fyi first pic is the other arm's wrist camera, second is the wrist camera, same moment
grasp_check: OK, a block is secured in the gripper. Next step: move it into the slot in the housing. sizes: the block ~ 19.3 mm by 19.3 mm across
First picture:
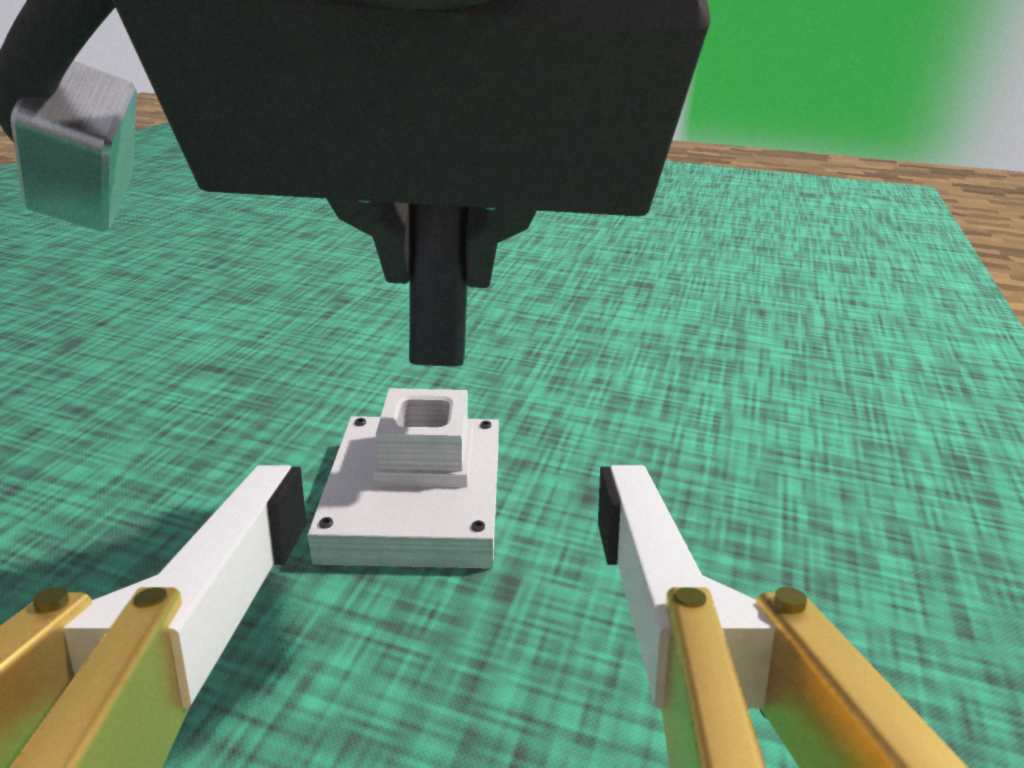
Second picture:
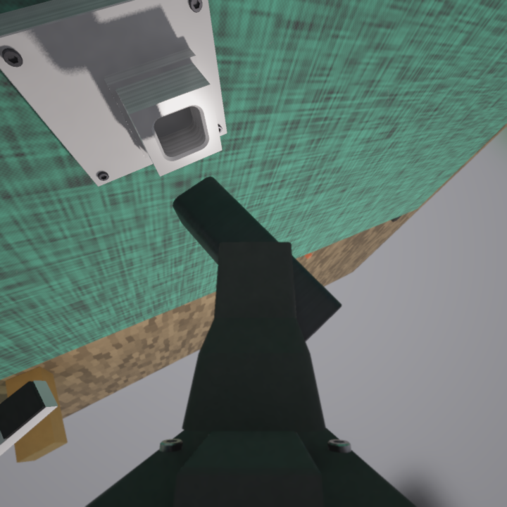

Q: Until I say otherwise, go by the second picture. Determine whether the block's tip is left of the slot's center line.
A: yes

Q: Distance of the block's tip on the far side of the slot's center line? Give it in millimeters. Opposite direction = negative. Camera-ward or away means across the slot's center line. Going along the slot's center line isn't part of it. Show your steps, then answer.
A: The second picture: tip at [197, 201], slot at [182, 134]
The first picture: tip at [437, 357], slot at [423, 410]
Let g be the gap along the axis, d the offset away from the second picture's camera, and s the offset to the right in the second picture
s ≈ -9.4 mm
In the second picture it looks 22.6 mm out along the axis: 0.64 g + 0.76 d + 0.04 s = 22.6
In the first picture it looks 6.1 mm across the axis (right is positive): 1.0 d - 0.03 s = 6.1
Solving: g = 29.0 mm, d = 5.8 mm
Answer: 5.8

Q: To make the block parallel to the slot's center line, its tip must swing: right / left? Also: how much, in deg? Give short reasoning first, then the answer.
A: Tip at [197, 201]
50 mm back along its center line: [283, 293]
If it were straight, that would be at [260, 308]
The difference has a component of 27.5 px right
At about 3.0 px/mm, that's 27.5 / 3.0 = 9.2 mm
Its back end leans asin(9.2 / 50) = 11° that way, so its tip points left
Answer: right, 11 deg

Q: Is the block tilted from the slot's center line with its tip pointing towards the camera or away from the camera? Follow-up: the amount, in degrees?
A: towards, 4 deg
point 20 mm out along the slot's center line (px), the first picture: [421, 366]
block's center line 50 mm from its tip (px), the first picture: [440, 217]
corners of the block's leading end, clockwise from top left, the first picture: [414, 348], [465, 350], [462, 367], [407, 364]
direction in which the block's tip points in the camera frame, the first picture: [-0.06, 0.94, 0.35]
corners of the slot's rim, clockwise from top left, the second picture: [151, 123], [199, 104], [208, 144], [168, 161]
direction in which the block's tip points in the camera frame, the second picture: [-0.66, -0.68, 0.31]
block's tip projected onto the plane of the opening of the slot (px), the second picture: [170, 155]
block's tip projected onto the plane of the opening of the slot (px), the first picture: [440, 423]
